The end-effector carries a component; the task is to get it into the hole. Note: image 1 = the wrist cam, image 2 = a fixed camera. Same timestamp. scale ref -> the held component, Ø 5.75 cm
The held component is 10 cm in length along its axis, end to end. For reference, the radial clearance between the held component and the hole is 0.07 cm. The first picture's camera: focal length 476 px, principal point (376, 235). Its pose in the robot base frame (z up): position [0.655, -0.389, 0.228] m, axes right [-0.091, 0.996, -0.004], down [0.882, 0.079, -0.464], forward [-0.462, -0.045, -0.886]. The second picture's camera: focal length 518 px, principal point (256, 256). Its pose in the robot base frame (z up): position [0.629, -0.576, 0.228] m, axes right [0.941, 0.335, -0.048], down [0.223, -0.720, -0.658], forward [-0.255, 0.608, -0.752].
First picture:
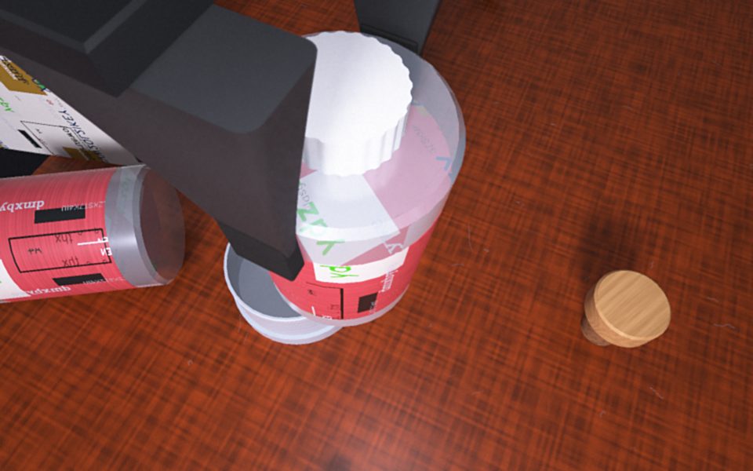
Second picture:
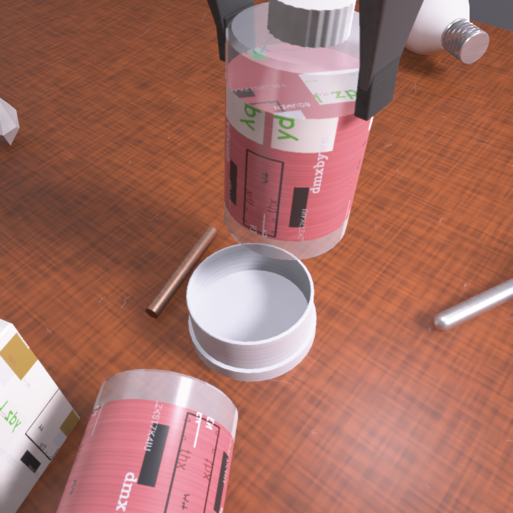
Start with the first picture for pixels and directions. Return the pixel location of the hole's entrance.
(291, 255)

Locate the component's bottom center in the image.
(342, 255)

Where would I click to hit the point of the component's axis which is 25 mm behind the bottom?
(342, 230)

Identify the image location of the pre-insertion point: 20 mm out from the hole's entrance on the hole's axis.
(283, 235)

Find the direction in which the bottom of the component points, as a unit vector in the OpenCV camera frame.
[-0.06, 0.38, 0.92]

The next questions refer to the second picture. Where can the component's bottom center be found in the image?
(284, 218)

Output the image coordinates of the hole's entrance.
(249, 289)

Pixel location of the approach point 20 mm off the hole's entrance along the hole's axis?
(247, 262)

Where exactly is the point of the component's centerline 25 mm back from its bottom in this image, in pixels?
(290, 175)

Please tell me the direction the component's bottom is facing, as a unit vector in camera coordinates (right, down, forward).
[-0.05, 0.69, 0.72]

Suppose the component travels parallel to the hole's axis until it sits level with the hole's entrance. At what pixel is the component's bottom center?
(285, 254)

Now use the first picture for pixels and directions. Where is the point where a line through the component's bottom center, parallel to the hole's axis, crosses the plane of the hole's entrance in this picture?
(346, 279)

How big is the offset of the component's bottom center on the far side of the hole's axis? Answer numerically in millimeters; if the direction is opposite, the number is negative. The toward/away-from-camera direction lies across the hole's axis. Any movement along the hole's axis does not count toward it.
-19.0

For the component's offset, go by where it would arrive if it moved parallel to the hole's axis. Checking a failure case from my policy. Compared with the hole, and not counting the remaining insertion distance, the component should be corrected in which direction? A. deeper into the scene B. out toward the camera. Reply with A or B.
A

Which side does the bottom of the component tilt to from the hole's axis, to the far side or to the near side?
Far side

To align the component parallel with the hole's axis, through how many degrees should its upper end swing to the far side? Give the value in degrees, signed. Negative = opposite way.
+6

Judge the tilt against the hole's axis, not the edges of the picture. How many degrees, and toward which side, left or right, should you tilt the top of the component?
2 degrees, left

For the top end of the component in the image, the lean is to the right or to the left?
right
